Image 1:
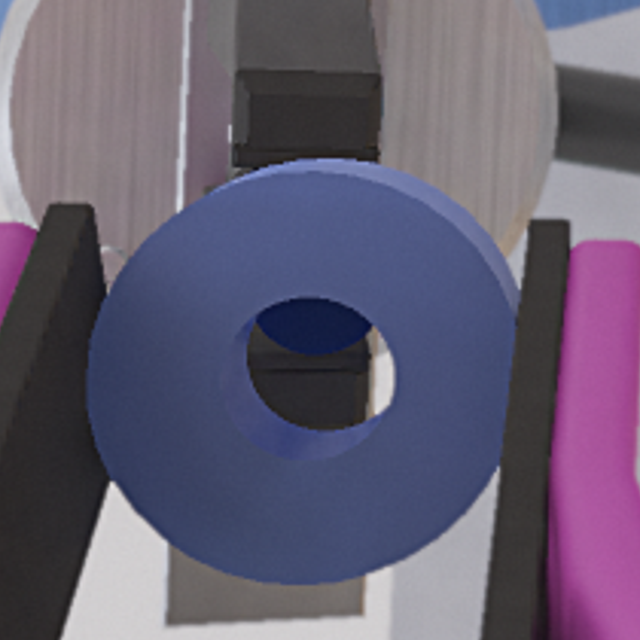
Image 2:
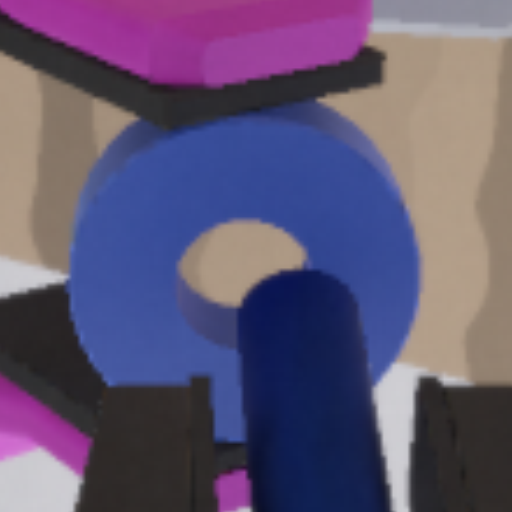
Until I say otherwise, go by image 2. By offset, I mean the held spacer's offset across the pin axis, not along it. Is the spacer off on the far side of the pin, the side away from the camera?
No
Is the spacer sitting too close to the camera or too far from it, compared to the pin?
Too close
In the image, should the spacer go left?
No
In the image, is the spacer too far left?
Yes
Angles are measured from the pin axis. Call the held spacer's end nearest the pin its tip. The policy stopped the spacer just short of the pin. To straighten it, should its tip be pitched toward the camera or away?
Its tip should be pitched away from the camera.
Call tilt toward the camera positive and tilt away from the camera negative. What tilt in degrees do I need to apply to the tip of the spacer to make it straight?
-10°
